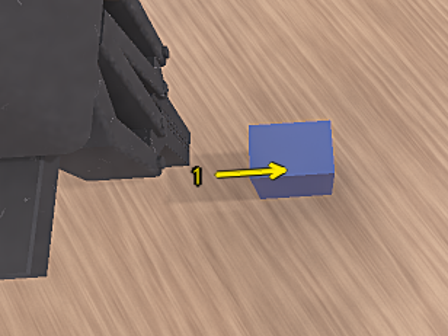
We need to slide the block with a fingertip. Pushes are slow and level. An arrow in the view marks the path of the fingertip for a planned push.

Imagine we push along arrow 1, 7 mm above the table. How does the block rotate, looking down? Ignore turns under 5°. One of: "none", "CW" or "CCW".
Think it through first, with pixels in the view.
The push goes from (217, 174) to (283, 170).
In the view, it goes mostly right.
The center of mass is at (293, 162). Projected to the push's height, it's at (294, 169).
The push's line passes through the center of mass.
Pushing right, through the center of mass, slides it with almost no turn.
Answer: none
